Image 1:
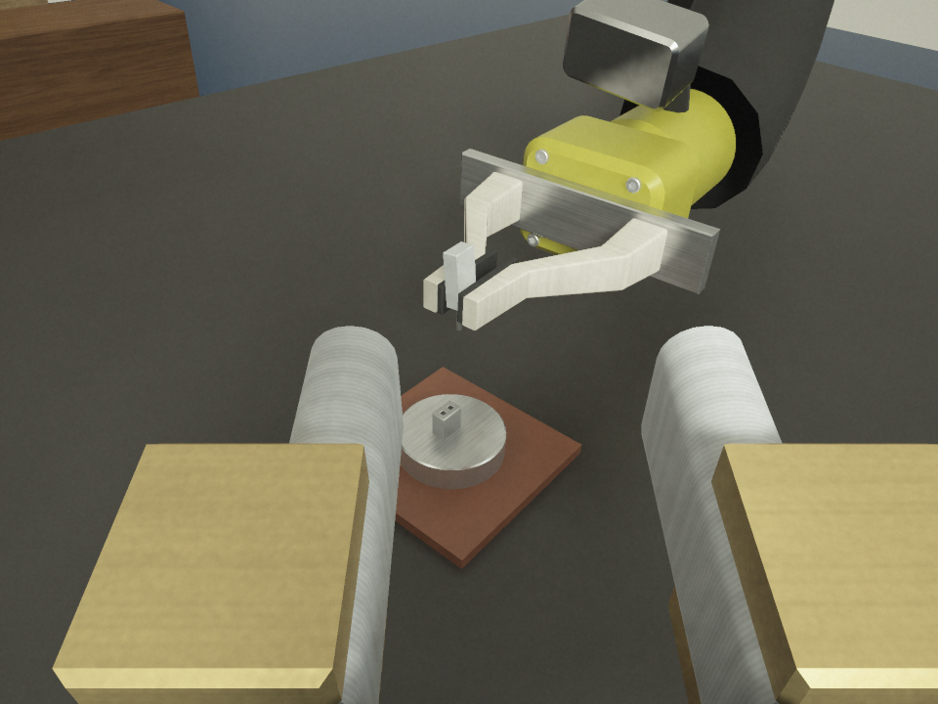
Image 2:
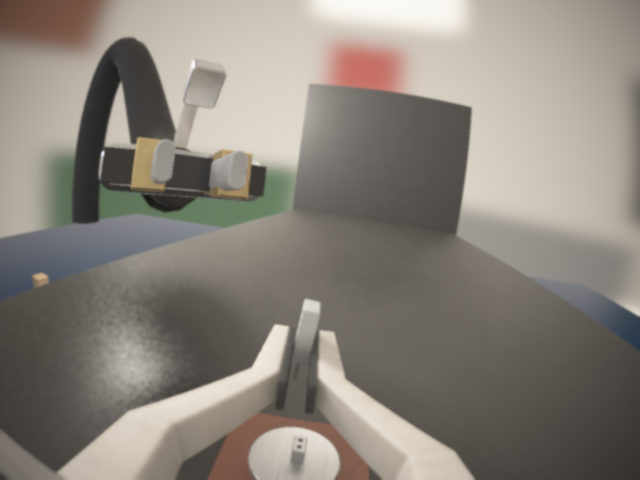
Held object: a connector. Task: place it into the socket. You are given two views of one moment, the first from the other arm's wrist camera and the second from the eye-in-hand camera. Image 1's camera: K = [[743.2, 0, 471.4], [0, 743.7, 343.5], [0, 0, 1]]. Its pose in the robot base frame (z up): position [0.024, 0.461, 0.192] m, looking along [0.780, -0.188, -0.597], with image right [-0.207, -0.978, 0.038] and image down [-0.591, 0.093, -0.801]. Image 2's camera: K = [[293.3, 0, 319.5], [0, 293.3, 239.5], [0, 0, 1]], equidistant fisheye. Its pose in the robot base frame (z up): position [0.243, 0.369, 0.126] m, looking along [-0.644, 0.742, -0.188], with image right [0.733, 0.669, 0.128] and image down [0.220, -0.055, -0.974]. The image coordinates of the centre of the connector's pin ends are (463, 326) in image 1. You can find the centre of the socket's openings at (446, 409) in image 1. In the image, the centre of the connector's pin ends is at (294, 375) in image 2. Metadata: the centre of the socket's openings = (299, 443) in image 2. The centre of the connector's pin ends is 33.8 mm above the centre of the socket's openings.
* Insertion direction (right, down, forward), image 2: [-0.13, 0.97, 0.19]
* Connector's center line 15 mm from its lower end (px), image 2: (304, 335)
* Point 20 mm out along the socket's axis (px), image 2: (305, 407)
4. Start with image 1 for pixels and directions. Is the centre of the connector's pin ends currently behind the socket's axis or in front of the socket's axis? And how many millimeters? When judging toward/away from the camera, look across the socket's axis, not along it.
2.3 mm in front
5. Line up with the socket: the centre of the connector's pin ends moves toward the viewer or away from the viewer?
Away
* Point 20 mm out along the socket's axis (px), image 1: (448, 359)
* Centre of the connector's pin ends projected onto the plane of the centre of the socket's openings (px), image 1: (459, 415)
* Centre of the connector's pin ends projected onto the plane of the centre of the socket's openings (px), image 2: (287, 442)
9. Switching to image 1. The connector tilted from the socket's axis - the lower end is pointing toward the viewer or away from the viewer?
Toward
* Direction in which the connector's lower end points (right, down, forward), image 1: [0.04, 0.84, 0.55]
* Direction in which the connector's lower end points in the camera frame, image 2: [-0.23, 0.96, 0.19]
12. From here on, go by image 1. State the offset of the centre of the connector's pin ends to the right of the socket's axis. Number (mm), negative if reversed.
4.1
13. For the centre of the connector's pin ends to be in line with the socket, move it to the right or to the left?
Left
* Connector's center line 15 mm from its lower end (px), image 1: (460, 280)
